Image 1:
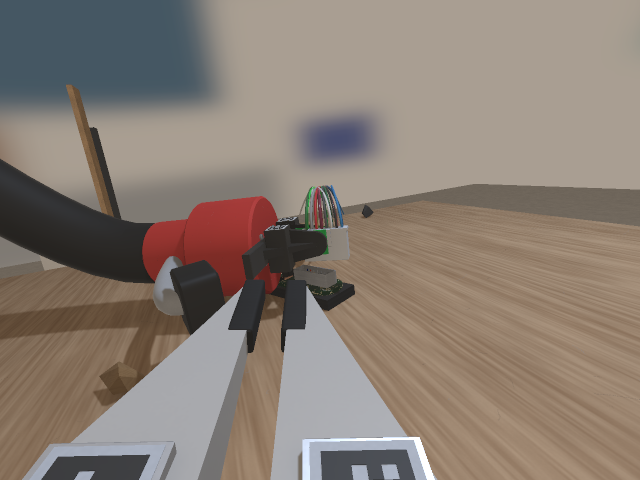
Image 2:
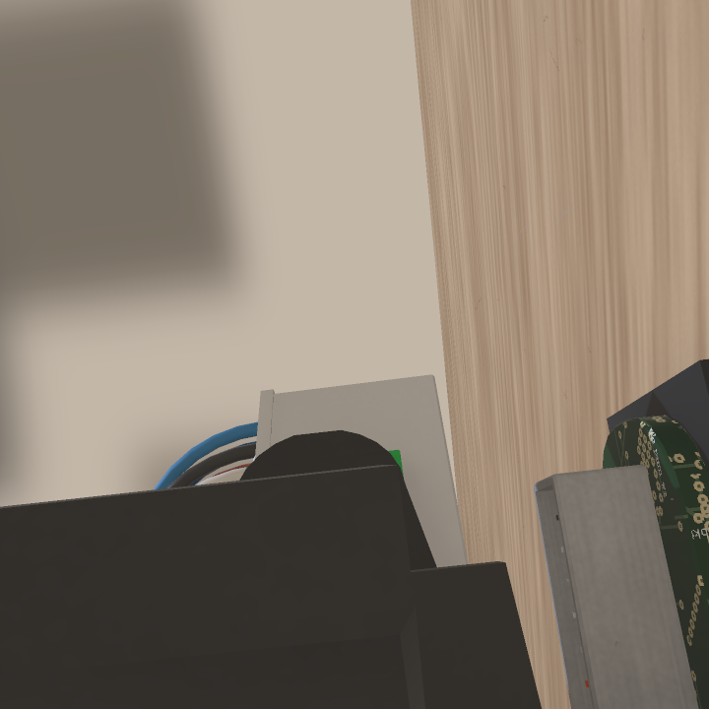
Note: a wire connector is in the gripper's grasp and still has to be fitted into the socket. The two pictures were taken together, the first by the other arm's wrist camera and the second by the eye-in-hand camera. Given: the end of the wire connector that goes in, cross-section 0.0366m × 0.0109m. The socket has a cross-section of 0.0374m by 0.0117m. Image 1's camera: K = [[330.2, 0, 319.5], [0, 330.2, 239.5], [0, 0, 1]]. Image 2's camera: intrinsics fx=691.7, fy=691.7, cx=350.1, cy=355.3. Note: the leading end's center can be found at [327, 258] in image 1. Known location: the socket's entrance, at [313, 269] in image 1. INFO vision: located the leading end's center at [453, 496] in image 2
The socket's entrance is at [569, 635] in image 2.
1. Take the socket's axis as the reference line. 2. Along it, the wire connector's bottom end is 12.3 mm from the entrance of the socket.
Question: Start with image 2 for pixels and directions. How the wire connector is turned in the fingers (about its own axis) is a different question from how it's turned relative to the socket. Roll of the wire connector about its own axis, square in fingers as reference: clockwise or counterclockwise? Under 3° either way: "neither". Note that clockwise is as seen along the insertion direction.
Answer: neither

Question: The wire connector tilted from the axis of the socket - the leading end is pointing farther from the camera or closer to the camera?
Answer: Closer

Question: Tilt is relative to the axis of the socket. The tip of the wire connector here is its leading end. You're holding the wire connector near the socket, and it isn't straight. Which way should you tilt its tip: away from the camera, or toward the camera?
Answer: away

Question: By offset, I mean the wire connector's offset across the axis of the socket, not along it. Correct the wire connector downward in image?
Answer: Yes

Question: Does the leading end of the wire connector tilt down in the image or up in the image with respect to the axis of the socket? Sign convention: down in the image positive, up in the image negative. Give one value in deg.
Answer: 0

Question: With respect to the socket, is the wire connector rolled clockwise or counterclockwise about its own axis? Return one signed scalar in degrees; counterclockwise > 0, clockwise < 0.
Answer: 31

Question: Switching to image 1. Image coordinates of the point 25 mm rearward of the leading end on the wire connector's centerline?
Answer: [324, 229]

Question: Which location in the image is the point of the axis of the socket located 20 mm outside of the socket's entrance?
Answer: [310, 248]

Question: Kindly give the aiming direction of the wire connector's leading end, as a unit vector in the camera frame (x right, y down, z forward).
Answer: [0.10, 0.97, 0.21]

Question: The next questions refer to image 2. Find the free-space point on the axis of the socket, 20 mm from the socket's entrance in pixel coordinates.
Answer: [414, 650]

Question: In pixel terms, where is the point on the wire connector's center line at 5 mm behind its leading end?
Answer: [416, 500]

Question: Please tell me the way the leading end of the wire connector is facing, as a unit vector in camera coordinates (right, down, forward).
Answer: [0.99, -0.12, -0.07]

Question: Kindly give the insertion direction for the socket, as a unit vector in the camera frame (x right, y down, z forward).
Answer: [0.99, -0.12, -0.04]

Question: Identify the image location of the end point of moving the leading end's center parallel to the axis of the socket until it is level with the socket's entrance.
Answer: [544, 486]

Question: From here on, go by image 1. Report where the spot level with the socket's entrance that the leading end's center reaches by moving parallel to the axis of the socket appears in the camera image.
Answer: [329, 272]

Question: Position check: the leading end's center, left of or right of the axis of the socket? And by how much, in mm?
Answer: Right, 13 mm

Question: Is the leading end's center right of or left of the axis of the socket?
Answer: Right
